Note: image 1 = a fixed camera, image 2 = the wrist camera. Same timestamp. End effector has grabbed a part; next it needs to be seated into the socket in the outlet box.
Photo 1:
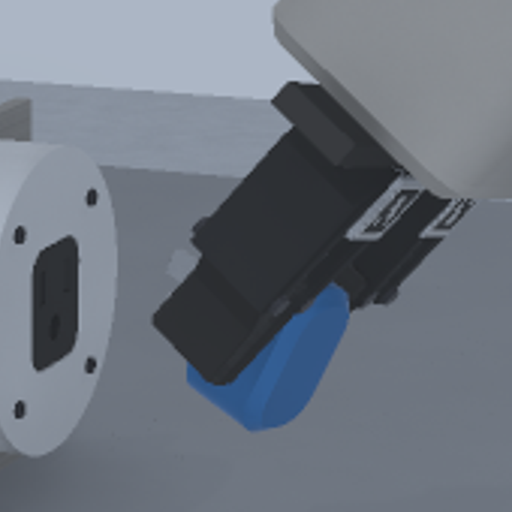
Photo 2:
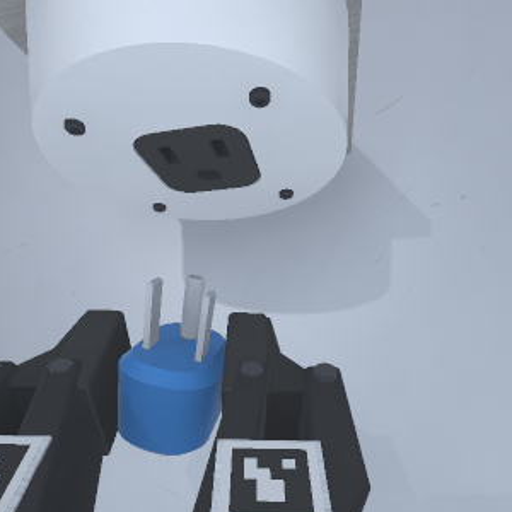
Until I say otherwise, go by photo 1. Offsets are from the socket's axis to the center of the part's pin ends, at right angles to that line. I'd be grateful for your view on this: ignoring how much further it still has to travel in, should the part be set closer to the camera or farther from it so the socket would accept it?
farther
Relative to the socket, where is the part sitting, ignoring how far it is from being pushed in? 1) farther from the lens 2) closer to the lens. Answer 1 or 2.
2
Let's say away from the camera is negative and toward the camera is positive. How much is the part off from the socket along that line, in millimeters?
+3.1 mm
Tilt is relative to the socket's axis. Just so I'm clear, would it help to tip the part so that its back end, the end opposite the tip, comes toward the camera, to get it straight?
No
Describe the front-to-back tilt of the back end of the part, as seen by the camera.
Leaning toward the camera
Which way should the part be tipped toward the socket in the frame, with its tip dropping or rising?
dropping
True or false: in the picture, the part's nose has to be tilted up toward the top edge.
False
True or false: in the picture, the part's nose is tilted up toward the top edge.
True
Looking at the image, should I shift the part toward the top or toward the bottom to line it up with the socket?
Shift it toward the bottom of the image.
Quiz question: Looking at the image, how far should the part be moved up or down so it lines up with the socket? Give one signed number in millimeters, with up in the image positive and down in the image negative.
-9.5 mm
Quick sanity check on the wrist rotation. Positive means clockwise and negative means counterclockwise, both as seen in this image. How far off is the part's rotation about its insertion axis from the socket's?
5°
